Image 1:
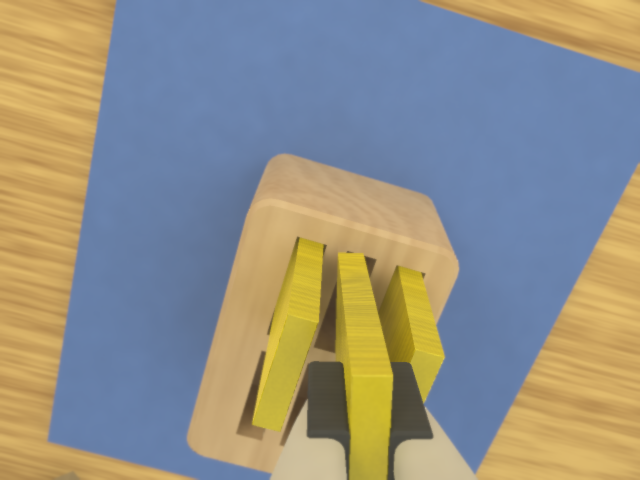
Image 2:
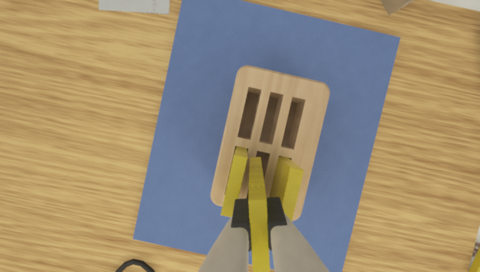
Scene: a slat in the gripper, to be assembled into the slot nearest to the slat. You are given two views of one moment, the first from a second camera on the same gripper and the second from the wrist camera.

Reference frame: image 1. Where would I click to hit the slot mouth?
[344, 304]
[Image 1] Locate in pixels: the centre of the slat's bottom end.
[348, 305]
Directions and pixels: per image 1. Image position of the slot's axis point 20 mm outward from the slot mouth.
[344, 345]
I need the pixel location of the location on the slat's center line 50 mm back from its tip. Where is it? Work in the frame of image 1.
[362, 410]
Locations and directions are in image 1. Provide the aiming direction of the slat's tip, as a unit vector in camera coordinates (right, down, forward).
[0.00, -0.28, 0.96]
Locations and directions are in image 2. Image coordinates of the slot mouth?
[258, 176]
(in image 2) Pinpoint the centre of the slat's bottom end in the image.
[256, 181]
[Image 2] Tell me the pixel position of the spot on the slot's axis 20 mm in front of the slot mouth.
[259, 184]
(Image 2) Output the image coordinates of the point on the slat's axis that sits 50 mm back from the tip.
[258, 220]
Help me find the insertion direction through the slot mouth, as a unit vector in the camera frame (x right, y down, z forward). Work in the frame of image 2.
[0.00, -0.05, 1.00]
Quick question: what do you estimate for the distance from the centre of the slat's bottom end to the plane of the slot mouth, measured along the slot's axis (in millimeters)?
4 mm
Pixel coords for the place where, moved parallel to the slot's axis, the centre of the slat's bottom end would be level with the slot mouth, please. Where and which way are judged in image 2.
[256, 179]
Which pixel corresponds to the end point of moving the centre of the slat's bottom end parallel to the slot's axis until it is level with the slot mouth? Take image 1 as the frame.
[348, 299]
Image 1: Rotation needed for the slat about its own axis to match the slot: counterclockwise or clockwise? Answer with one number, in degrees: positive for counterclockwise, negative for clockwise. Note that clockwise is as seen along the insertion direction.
-15.9
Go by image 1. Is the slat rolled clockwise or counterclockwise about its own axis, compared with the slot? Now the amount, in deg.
Counterclockwise, 15.9°
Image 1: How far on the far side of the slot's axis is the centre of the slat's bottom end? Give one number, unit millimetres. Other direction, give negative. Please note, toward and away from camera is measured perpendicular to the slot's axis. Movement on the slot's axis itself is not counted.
-2
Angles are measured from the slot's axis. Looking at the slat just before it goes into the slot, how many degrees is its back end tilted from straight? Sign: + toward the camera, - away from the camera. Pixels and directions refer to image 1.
+6.4°
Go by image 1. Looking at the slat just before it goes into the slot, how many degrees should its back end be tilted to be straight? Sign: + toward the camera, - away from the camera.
-6.4°
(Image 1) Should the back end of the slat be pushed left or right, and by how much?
Left, 2.3°
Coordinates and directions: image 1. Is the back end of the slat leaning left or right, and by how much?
Right, 2.3°
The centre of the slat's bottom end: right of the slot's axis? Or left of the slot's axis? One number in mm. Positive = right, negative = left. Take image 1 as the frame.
+1
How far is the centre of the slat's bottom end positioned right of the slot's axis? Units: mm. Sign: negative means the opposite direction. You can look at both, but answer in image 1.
+1
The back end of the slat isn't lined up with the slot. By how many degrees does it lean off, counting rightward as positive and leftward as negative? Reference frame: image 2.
-1.6°
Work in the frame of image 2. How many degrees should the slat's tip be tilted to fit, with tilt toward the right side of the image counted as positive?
-1.6°
